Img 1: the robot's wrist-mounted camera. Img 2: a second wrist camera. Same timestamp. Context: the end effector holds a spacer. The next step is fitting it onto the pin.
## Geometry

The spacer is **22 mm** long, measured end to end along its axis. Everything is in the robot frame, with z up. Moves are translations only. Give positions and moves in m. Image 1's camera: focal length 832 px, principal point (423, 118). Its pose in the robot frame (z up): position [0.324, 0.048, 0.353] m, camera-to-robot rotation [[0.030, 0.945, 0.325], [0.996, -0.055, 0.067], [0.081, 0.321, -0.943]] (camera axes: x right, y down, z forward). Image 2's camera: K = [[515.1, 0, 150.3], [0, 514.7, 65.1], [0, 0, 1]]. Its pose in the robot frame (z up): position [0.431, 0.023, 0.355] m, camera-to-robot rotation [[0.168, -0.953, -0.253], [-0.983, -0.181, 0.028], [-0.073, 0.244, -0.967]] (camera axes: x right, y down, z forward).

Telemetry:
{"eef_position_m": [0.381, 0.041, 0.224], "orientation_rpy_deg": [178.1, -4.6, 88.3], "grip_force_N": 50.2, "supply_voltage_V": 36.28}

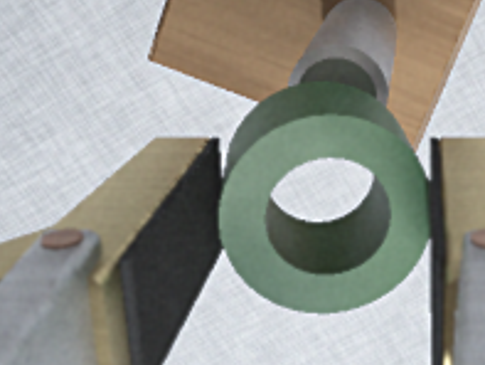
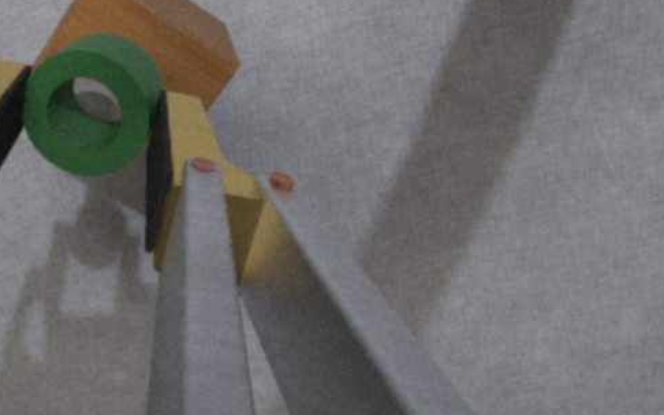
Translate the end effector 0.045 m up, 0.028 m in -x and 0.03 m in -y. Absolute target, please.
[0.353, 0.011, 0.269]
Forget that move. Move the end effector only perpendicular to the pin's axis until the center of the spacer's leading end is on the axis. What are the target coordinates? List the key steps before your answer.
Now at [0.381, 0.041, 0.224]
Move by [-0.013, 0.004, 0.000]
x: 0.381 - 0.013 = 0.368
y: 0.041 + 0.004 = 0.045
z: 0.224 + 0.000 = 0.224
Final answer: [0.368, 0.045, 0.224]
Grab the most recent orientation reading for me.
[178.1, -4.6, 88.3]
